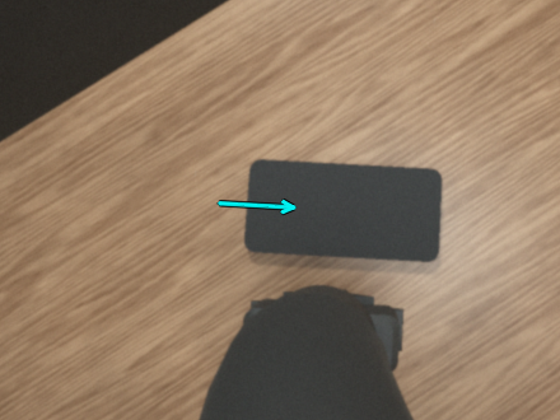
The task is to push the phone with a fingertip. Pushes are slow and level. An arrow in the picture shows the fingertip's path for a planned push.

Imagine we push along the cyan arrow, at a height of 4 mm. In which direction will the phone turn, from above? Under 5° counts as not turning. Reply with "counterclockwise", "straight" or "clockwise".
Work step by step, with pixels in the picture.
The push goes from [219, 203] to [293, 207].
In the picture, it goes mostly right.
The center of mass is at [343, 210].
The push's line passes through the center of mass.
Pushing right, through the center of mass, slides it with almost no turn.
Answer: straight
